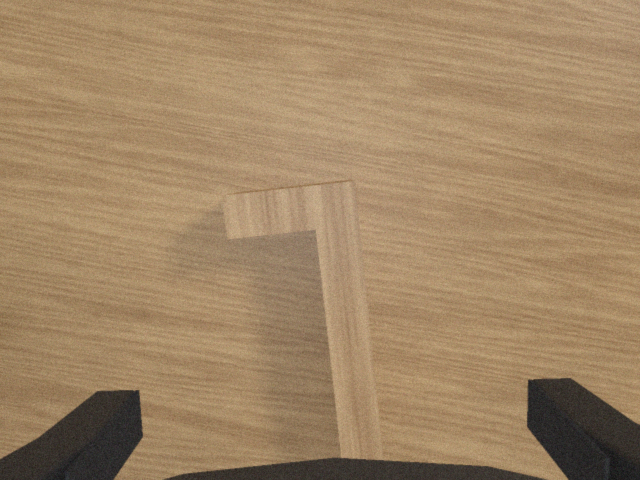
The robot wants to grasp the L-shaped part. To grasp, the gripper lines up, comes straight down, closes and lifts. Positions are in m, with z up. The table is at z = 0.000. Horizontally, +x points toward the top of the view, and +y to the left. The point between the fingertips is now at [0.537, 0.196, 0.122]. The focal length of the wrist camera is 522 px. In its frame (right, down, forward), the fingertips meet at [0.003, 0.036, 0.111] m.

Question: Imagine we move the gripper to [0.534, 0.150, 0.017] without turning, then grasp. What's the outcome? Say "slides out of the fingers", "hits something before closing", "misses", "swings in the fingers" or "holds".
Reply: hits something before closing

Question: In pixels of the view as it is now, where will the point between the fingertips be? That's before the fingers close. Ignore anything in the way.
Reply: [441, 299]

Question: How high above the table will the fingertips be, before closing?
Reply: 0.017 m

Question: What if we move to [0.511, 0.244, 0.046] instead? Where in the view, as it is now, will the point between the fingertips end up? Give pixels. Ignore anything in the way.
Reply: [197, 381]

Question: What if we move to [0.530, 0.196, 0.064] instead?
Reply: [330, 347]

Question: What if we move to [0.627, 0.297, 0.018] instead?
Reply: [71, 68]

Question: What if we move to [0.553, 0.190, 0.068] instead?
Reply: [351, 281]

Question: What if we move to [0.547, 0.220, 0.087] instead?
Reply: [244, 315]

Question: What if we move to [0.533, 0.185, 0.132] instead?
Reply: [390, 450]

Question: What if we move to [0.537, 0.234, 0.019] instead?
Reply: [236, 294]

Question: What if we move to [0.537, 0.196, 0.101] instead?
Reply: [332, 370]
